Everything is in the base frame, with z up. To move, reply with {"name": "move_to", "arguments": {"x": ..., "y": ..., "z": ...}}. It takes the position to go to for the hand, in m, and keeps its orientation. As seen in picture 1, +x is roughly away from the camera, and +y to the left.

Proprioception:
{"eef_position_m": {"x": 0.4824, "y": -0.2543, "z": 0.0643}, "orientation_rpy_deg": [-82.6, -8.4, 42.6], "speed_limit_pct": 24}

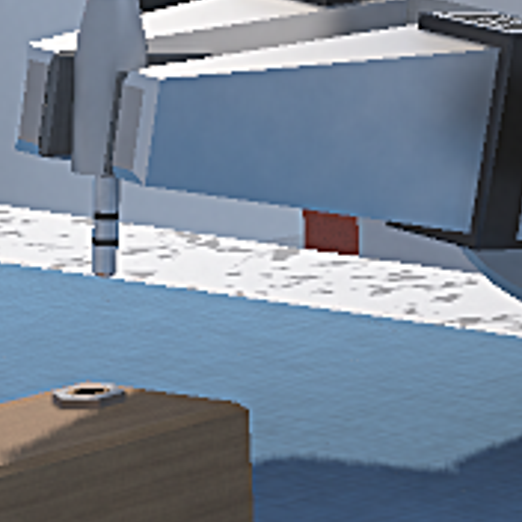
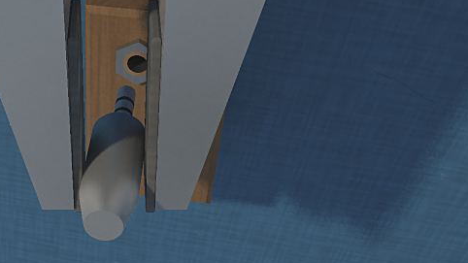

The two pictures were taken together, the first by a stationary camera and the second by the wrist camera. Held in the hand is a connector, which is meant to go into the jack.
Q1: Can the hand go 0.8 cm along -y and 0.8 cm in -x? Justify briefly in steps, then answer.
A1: Now at {"x": 0.4824, "y": -0.2543, "z": 0.0643}
Move by {"x": -0.0080, "y": -0.0080, "z": 0.0000}
x: 0.4824 - 0.0080 = 0.4744
y: -0.2543 - 0.0080 = -0.2623
z: 0.0643 + 0.0000 = 0.0643
So: {"name": "move_to", "arguments": {"x": 0.4744, "y": -0.2623, "z": 0.0643}}
